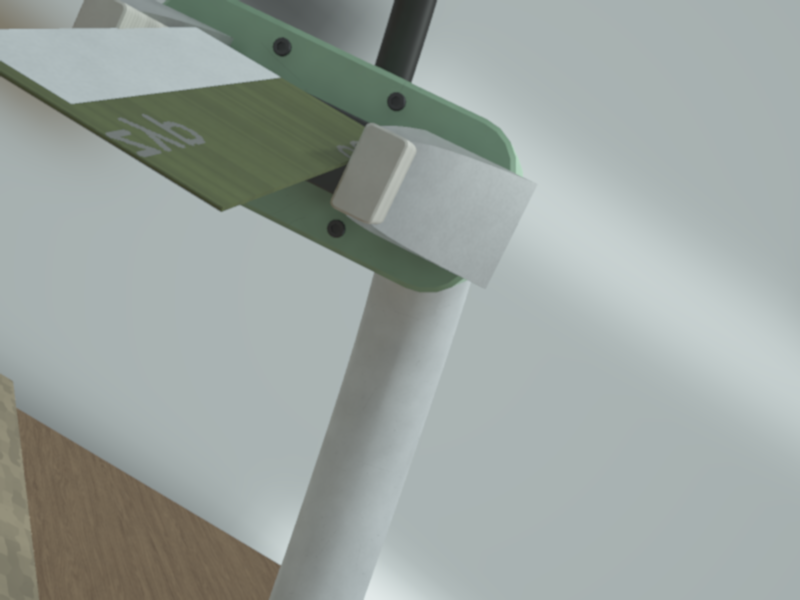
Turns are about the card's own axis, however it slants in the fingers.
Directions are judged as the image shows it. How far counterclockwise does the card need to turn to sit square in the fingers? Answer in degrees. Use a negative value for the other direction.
4

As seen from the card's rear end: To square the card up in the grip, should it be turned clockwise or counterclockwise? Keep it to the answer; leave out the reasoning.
clockwise
